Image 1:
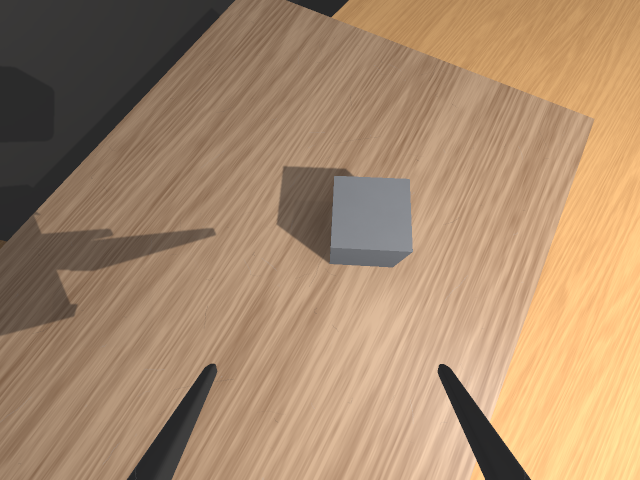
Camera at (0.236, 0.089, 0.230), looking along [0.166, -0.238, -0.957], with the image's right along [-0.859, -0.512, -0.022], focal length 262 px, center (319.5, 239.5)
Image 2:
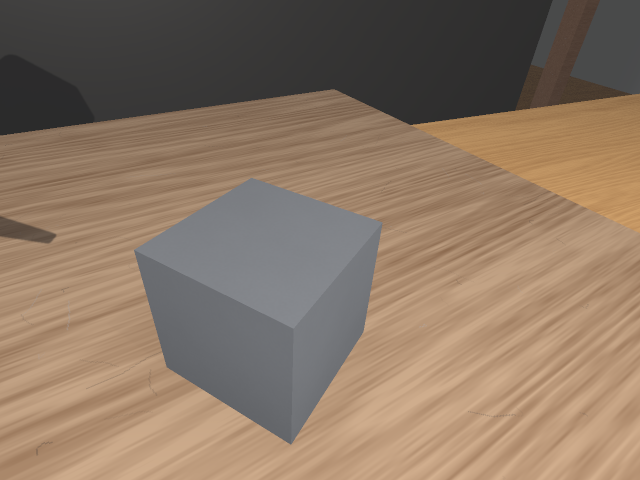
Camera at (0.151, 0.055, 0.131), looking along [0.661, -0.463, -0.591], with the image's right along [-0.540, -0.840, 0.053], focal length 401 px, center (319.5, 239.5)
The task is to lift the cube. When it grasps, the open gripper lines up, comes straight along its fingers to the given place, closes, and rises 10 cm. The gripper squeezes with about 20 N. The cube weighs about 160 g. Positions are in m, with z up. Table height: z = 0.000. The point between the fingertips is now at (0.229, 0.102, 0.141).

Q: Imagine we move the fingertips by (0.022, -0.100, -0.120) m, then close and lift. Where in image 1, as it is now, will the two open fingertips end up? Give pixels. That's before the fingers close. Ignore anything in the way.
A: (323, 218) and (404, 218)

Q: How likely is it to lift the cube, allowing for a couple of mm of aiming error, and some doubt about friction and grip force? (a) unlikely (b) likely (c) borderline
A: b
